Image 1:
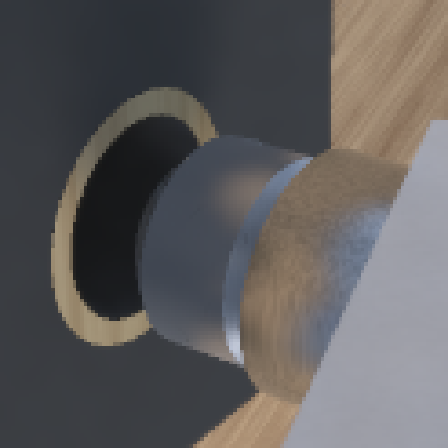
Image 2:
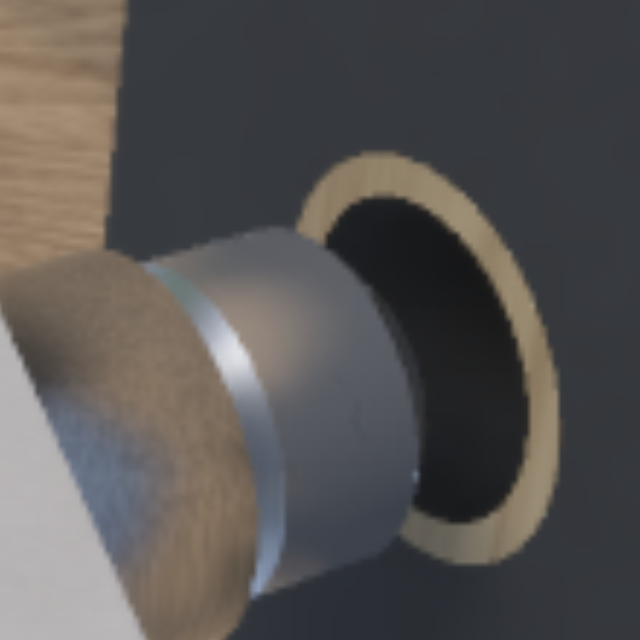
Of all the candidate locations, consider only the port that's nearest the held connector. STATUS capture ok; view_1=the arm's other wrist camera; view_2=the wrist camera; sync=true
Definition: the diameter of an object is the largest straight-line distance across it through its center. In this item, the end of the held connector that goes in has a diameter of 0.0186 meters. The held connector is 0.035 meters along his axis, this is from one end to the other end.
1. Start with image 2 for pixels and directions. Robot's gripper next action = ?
It's lined up and straight, so slide it straight in.
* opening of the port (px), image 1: (141,216)
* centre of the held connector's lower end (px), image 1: (182,230)
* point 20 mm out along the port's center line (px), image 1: (329,277)
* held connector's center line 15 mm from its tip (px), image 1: (325,276)
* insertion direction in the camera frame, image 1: [-0.88, -0.21, 0.43]
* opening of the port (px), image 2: (416,359)
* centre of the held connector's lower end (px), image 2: (351,379)
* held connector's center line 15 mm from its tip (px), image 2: (122,452)
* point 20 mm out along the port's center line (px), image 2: (115,455)
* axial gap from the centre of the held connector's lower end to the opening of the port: 4.6 mm
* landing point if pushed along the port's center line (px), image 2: (416,358)
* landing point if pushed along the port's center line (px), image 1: (141,217)
